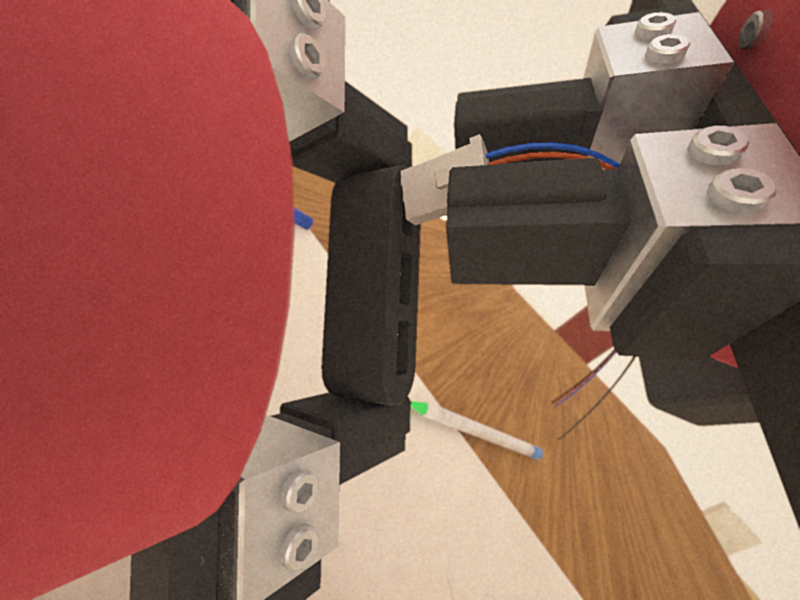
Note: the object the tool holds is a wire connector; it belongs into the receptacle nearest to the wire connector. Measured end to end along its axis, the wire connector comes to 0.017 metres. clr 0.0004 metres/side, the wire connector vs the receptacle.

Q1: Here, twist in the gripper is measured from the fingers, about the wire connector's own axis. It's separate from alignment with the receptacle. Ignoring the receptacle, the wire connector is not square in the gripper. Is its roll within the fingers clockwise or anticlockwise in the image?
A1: Anticlockwise
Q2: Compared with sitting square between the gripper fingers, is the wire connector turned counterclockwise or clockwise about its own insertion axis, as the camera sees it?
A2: Counterclockwise
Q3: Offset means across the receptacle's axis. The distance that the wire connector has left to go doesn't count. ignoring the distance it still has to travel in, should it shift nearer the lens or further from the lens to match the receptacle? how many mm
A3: further from the lens, 2 mm
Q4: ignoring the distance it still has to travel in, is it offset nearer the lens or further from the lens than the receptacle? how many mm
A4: nearer the lens, 2 mm
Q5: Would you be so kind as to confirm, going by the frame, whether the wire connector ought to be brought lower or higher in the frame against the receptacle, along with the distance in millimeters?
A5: Lower, 2 mm
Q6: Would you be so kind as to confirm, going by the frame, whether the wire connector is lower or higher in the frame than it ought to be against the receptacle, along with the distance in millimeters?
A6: Higher, 2 mm
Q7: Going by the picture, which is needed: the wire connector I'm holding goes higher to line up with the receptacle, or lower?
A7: lower
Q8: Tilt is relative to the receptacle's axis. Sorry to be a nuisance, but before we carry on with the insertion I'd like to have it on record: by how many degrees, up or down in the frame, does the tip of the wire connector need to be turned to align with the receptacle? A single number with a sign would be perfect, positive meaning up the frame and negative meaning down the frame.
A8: +9°
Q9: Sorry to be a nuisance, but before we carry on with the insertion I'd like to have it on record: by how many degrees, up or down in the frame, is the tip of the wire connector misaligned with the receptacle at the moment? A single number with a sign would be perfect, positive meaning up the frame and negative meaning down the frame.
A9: -9°
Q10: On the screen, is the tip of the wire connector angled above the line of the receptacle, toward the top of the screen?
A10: No
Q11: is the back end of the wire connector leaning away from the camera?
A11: yes
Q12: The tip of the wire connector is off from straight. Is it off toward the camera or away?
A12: toward
